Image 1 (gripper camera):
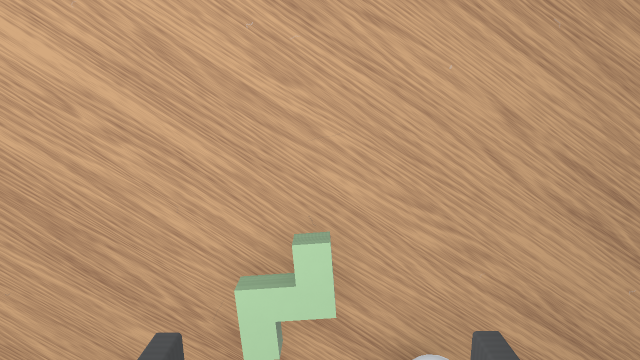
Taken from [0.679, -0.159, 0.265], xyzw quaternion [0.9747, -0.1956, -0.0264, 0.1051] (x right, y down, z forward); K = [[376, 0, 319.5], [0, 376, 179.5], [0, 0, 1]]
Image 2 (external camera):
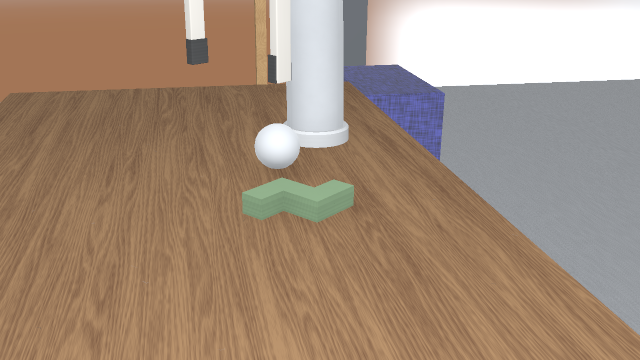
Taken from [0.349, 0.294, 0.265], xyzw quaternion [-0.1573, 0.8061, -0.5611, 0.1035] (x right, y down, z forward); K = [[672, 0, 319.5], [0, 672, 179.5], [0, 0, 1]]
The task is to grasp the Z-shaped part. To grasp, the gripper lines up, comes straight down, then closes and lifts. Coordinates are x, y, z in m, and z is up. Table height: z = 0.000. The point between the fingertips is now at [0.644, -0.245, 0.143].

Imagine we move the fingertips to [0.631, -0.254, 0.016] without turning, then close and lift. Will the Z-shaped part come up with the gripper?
Yes

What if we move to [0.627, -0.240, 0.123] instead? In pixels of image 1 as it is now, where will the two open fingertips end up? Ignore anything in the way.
[160, 326] and [410, 325]
